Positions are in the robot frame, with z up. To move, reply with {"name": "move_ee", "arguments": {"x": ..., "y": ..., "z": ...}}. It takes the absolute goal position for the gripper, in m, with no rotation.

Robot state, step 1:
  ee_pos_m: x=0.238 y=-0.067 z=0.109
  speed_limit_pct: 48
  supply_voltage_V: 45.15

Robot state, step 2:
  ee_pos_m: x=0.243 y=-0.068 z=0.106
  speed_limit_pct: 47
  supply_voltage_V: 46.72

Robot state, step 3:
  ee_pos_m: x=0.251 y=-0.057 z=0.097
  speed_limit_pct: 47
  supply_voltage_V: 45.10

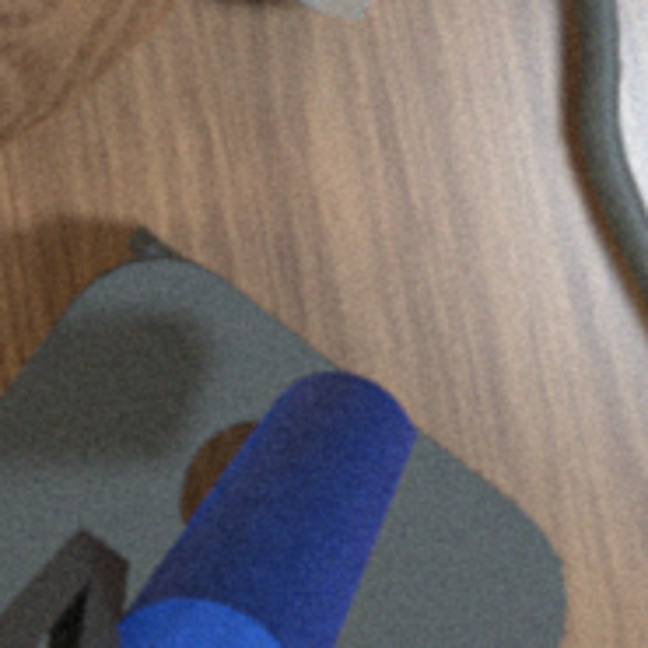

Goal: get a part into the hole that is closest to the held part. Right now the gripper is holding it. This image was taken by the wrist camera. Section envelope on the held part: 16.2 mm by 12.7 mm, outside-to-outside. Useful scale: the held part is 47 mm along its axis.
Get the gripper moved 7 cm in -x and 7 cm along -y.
{"name": "move_ee", "arguments": {"x": 0.181, "y": -0.127, "z": 0.097}}
